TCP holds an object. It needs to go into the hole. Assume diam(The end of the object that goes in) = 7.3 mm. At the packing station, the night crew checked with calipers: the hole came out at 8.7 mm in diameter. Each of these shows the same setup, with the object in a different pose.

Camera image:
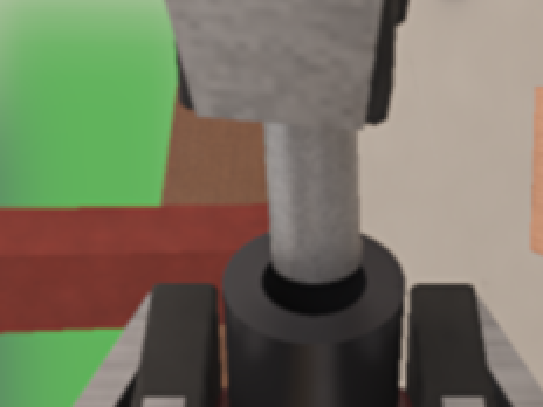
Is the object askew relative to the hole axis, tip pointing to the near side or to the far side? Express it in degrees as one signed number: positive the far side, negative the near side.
-7
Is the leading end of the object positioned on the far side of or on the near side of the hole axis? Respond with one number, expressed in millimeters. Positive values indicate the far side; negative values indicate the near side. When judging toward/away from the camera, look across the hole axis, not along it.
2.2
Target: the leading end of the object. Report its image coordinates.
[317, 257]
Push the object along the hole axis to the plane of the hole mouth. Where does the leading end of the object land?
[317, 263]

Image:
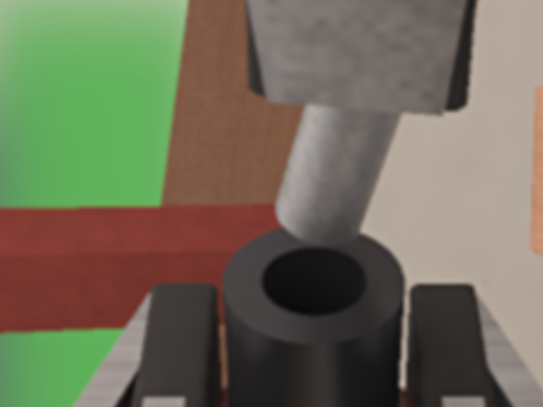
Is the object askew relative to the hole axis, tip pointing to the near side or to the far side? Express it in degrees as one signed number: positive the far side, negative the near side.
5
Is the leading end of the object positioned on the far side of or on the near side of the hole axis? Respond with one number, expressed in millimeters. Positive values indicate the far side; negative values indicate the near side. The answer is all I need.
4.6
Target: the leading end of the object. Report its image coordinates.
[319, 214]
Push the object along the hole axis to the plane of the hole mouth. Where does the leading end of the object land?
[319, 245]

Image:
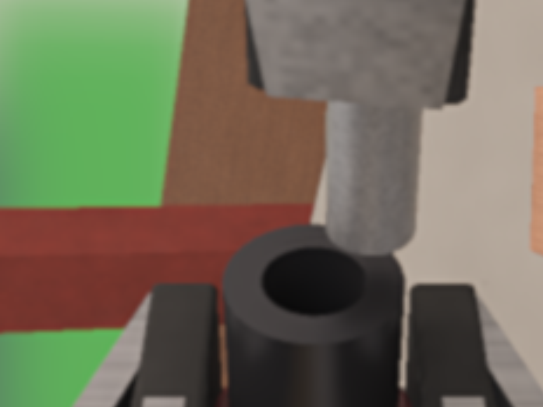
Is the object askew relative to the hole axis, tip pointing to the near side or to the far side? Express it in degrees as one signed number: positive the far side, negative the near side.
-1
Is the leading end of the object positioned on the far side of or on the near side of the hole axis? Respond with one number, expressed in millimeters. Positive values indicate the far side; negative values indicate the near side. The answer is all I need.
2.4
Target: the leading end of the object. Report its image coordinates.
[370, 226]
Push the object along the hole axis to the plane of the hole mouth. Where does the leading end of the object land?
[369, 262]
